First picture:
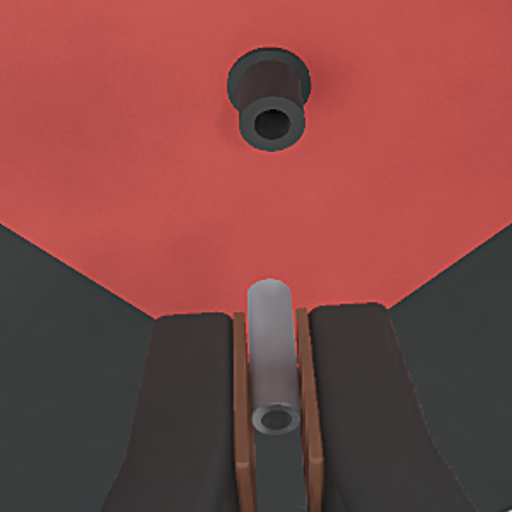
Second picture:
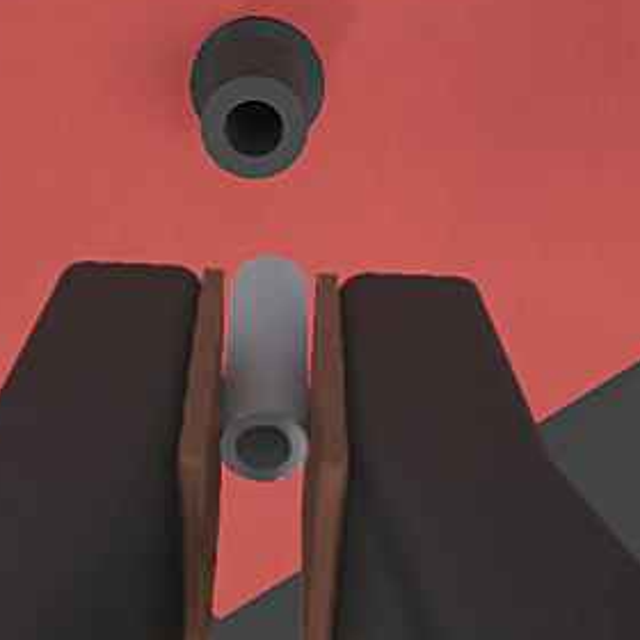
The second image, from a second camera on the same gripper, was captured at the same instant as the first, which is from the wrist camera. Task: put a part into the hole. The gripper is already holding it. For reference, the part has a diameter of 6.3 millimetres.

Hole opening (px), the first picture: (272, 124)
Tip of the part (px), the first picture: (269, 295)
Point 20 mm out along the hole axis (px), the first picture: (278, 196)
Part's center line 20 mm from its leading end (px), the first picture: (275, 409)
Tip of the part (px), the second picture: (269, 289)
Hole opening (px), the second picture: (254, 129)
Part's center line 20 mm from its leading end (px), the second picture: (263, 434)
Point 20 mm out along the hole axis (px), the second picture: (247, 211)
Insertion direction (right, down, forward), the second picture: [0.03, -0.60, 0.80]
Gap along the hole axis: 39 mm
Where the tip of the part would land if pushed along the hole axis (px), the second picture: (277, 108)
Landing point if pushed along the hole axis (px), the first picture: (259, 136)
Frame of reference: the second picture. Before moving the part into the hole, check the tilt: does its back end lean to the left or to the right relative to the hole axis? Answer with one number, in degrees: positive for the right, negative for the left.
0.0
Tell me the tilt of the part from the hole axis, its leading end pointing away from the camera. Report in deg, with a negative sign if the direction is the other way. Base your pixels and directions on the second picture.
0.0
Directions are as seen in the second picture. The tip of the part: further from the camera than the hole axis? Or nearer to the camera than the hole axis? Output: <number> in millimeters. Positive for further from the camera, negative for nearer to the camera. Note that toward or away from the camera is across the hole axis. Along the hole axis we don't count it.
-2
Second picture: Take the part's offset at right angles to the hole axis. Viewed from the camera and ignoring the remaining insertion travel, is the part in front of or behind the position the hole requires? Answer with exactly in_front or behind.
in_front
